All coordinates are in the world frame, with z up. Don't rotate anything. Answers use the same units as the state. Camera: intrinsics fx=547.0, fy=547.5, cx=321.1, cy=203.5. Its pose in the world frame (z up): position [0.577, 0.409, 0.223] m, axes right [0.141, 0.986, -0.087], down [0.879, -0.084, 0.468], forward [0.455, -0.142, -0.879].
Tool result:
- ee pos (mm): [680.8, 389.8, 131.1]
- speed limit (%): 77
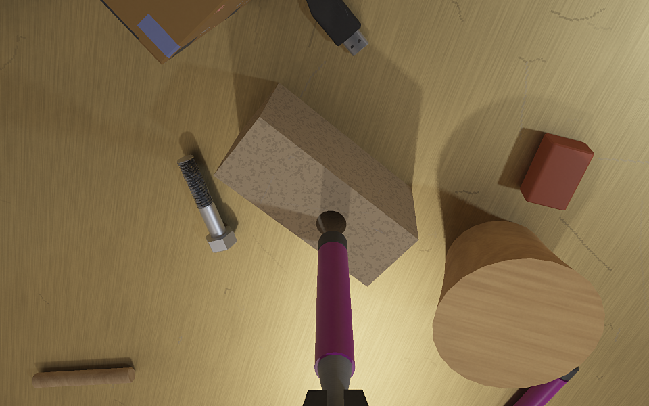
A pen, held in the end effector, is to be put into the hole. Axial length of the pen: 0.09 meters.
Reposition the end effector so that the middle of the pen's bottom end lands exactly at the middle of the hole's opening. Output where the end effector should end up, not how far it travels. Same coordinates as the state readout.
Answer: [677.0, 389.3, 124.2]
